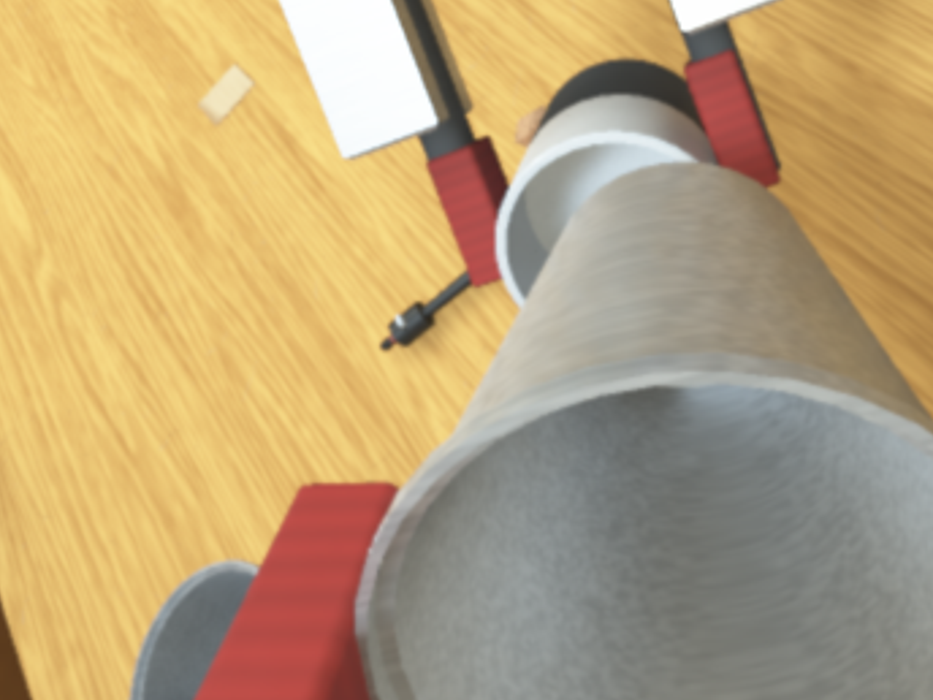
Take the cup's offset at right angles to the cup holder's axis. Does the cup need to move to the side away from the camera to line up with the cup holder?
Yes

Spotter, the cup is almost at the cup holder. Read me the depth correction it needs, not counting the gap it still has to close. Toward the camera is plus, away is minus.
-7.5 mm

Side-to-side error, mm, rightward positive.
10.4 mm

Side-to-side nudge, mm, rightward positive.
-10.4 mm

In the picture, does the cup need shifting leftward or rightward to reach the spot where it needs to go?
It needs shifting leftward.

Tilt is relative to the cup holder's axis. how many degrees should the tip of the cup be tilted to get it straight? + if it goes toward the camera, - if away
-3°

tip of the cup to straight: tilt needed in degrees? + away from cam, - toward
+3°
